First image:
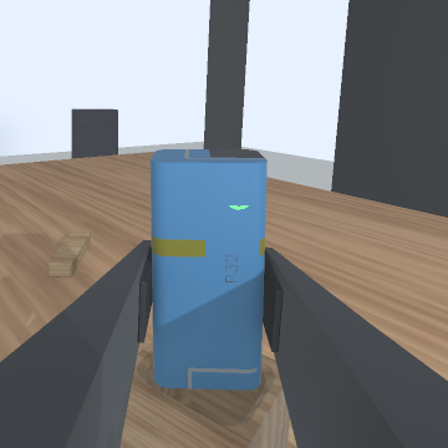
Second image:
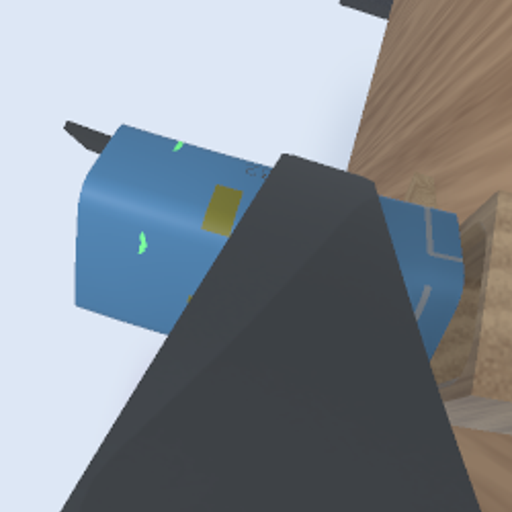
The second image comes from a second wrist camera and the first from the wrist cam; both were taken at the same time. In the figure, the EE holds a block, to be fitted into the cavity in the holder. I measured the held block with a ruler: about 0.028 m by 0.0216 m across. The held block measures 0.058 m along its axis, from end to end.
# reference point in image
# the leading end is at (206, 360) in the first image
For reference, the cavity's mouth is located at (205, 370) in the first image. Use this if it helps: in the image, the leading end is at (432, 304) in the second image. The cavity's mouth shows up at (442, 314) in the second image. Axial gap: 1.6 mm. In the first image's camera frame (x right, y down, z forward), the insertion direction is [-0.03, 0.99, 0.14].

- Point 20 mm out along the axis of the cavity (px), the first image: (208, 302)
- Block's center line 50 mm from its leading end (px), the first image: (207, 184)
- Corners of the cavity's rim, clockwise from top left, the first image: (137, 370), (184, 330), (272, 370), (235, 426)
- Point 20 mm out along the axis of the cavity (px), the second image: (326, 285)
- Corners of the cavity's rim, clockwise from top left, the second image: (425, 273), (484, 225), (464, 368), (404, 389)
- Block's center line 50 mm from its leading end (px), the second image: (141, 229)
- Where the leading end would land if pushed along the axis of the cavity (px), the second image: (441, 306)
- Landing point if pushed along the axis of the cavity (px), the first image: (205, 365)

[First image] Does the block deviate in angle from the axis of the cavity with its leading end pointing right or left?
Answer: Right

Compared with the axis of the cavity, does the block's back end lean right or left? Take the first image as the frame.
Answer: Left

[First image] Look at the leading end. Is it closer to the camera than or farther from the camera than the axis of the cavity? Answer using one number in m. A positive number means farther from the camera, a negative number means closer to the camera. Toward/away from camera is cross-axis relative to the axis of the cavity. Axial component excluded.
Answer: 0.0020

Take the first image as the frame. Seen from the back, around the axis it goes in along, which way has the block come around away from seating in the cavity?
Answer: Counterclockwise

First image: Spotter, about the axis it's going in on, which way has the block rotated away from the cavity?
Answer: Counterclockwise
